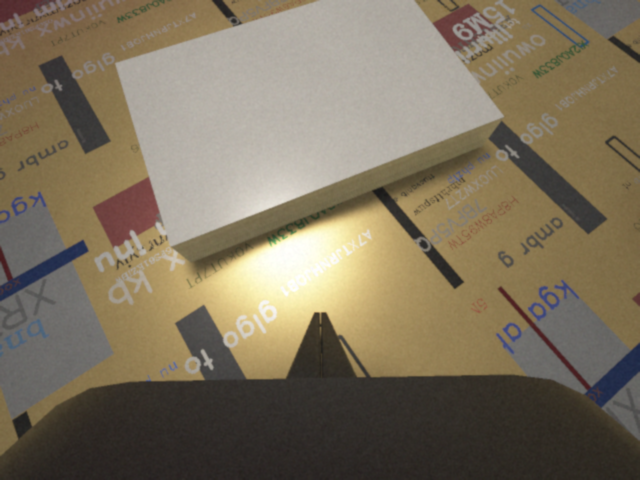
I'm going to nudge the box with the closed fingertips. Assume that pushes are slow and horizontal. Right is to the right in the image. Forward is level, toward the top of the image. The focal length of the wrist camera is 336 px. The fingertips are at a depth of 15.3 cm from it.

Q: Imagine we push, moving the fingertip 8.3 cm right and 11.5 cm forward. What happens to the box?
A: It slides, and turns counterclockwise by about 10° (seen from above).

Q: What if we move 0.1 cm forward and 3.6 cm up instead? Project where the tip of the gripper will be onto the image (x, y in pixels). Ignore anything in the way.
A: (320, 304)

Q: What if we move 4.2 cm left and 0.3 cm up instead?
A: (225, 317)

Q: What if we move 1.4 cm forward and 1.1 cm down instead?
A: (320, 291)
